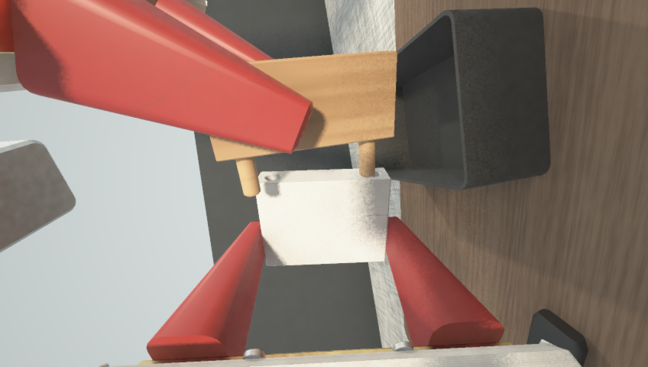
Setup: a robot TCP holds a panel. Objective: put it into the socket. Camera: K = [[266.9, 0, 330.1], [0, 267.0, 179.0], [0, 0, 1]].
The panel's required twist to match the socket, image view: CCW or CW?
CW
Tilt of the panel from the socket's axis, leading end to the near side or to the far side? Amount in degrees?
Far side, 2 deg
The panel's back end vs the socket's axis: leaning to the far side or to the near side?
Near side
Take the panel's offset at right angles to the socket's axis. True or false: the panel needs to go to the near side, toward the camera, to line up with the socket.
False
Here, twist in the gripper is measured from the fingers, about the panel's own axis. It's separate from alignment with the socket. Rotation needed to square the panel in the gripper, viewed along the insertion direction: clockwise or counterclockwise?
Clockwise
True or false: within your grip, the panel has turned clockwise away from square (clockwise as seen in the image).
False
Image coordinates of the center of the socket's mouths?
x=323, y=175
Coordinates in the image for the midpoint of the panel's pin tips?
x=312, y=183
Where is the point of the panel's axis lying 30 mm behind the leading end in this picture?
x=302, y=92
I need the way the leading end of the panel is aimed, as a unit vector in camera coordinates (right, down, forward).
[0.07, 0.90, 0.44]
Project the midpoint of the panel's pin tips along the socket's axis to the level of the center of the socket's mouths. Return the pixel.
x=312, y=192
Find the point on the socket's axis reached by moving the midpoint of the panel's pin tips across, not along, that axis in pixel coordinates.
x=322, y=167
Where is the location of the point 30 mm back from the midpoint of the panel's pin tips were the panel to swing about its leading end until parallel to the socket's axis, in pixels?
x=307, y=91
